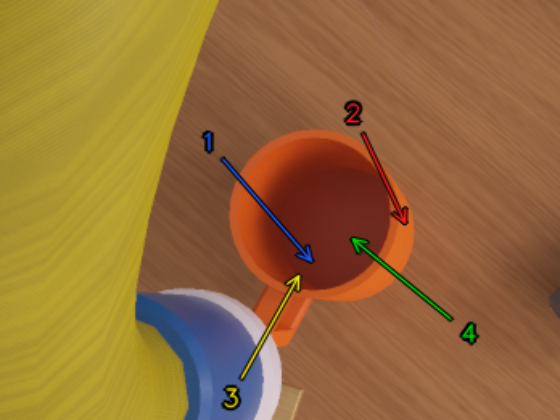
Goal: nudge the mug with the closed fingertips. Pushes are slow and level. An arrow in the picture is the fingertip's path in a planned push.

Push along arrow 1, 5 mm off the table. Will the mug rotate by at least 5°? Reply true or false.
true
